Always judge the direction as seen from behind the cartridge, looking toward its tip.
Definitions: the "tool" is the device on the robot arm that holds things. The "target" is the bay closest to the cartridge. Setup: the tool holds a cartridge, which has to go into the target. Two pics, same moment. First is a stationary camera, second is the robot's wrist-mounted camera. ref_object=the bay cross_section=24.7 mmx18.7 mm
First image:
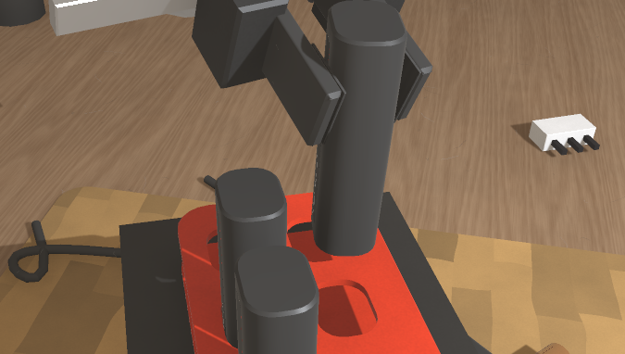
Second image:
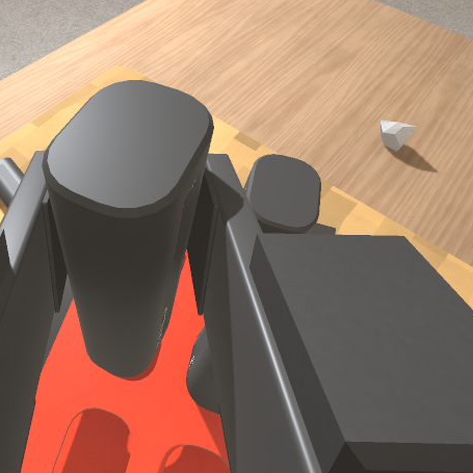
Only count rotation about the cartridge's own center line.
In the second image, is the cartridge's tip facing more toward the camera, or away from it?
Away
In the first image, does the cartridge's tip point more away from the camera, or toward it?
Away
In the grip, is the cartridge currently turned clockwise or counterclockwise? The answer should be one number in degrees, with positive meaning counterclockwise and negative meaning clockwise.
-26
